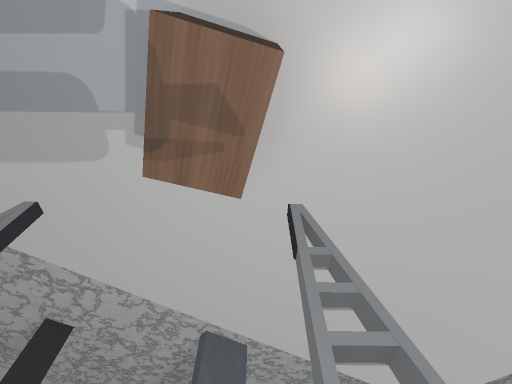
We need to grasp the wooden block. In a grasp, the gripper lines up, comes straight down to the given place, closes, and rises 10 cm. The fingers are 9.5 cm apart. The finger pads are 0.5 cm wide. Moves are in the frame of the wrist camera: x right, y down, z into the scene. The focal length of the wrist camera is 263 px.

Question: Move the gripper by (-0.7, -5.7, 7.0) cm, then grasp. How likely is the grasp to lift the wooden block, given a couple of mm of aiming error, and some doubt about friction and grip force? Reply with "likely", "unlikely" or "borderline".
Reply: borderline

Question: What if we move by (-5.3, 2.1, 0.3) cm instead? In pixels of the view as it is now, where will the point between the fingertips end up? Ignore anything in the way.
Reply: (32, 261)

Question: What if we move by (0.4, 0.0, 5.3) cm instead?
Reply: (202, 202)
